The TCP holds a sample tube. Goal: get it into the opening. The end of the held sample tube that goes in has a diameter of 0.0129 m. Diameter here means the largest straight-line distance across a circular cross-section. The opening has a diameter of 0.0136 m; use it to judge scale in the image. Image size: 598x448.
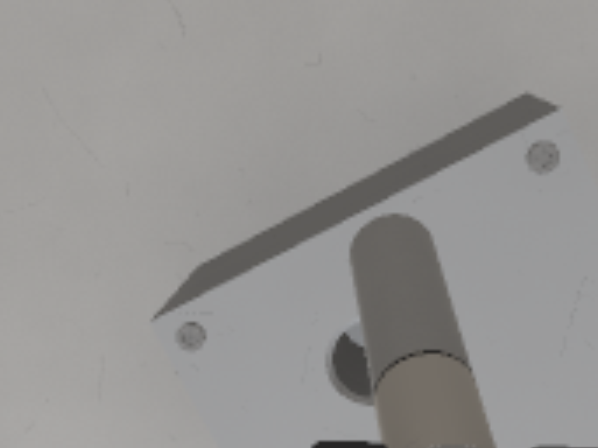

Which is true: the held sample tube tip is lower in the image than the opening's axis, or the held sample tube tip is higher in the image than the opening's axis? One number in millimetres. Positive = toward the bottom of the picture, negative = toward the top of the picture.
-21.3
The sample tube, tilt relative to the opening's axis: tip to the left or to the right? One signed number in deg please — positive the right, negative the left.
-7
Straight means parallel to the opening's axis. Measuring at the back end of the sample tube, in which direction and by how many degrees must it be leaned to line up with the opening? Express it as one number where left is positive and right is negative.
+7°
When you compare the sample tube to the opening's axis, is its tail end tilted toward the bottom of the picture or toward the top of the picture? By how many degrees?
Down, 17°
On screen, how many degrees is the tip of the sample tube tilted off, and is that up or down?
17°, up
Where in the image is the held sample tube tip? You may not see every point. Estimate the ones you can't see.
(390, 249)
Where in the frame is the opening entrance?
(372, 360)
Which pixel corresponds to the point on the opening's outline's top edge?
(374, 321)
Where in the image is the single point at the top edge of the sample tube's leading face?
(394, 215)
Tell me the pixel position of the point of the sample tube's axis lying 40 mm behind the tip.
(425, 395)
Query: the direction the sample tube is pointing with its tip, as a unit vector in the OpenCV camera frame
[0.02, -0.61, 0.80]
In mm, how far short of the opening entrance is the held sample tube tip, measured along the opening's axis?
Unclear when looking along the axis: probably 0 to 17 mm. A side view would help.
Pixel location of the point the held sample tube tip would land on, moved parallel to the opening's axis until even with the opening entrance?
(391, 235)
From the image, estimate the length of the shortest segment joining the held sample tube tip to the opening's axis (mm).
21.4 mm
